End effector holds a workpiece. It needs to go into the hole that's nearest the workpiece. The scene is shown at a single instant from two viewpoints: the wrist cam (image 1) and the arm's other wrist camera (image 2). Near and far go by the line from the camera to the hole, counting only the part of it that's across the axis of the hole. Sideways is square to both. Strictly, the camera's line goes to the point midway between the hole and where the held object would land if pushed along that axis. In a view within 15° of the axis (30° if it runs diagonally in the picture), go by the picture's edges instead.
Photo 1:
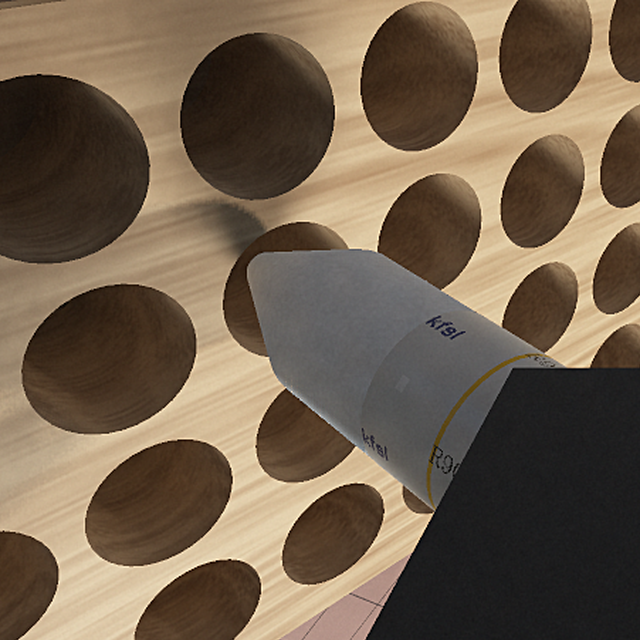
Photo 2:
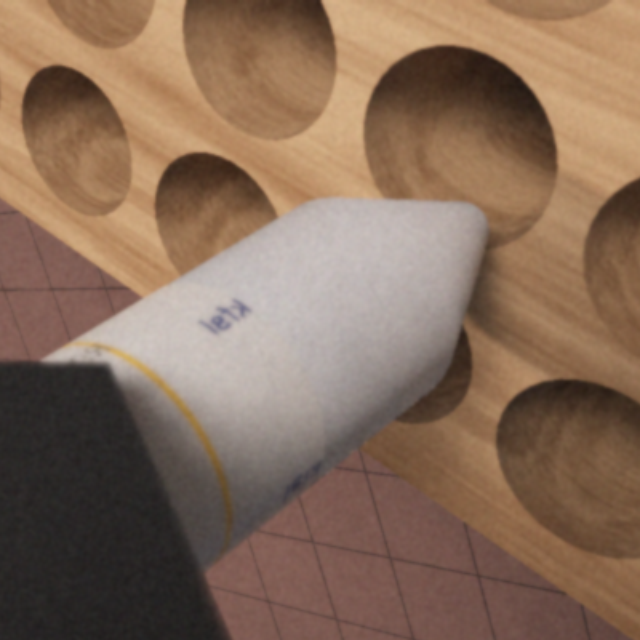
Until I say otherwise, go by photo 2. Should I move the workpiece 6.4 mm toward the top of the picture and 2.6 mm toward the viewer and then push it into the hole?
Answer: Yes. It's already straight, so go ahead.

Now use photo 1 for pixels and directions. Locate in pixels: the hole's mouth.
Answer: (292, 291)

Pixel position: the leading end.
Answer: (264, 270)

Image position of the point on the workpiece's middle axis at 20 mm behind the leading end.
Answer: (355, 335)

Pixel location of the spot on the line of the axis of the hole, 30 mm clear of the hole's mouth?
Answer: (432, 390)

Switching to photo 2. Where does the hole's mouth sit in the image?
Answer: (454, 151)

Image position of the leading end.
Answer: (465, 226)

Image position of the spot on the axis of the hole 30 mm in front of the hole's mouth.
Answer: (247, 282)

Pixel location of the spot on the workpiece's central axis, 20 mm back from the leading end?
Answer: (337, 315)

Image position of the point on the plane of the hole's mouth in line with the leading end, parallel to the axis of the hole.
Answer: (473, 220)

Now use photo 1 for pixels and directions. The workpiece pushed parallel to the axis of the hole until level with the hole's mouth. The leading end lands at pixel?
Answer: (258, 265)
